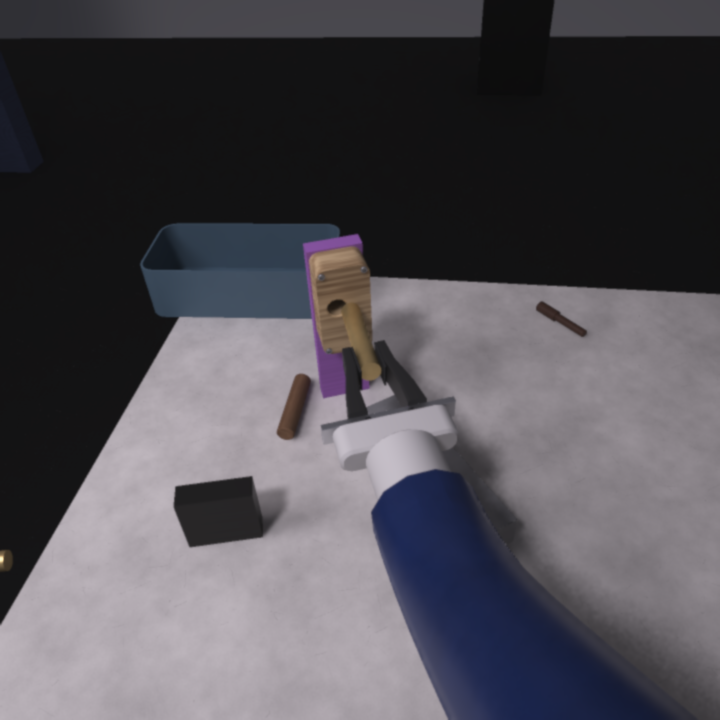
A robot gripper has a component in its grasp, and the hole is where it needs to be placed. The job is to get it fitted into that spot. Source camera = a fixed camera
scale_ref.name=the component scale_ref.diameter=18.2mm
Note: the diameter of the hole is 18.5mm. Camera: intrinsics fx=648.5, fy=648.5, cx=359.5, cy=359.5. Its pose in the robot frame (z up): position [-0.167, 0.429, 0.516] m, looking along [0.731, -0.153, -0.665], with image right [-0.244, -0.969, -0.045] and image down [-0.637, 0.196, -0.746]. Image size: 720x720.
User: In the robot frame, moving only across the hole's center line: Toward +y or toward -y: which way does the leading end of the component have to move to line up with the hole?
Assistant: +y
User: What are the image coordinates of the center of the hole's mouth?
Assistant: x=337, y=308
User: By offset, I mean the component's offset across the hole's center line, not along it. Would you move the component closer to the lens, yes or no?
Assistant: Yes
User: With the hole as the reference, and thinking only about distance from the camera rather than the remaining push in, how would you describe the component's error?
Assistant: Further from the camera than the target
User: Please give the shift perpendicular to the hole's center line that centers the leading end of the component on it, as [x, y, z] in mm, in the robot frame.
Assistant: [0.0, 12.3, 5.2]
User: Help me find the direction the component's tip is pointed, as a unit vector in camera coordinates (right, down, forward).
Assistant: [-0.18, -0.57, 0.80]
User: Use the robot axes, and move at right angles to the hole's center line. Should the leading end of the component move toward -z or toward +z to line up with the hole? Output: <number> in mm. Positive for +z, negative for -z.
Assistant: 5.2
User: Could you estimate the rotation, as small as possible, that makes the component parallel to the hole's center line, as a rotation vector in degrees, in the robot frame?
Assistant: [0, -6, 4]
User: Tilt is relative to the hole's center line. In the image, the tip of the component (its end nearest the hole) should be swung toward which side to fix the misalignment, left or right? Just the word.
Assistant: left
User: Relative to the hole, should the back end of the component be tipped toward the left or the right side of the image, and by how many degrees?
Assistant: Toward the right side, 2 degrees
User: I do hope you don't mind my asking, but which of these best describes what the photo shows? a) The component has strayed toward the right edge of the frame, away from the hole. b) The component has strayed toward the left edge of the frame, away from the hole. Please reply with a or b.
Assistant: a
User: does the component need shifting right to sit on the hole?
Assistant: no
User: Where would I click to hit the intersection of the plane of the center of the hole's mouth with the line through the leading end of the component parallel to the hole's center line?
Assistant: x=350, y=310
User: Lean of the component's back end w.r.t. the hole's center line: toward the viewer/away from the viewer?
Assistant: toward
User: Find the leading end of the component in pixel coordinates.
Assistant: x=350, y=310
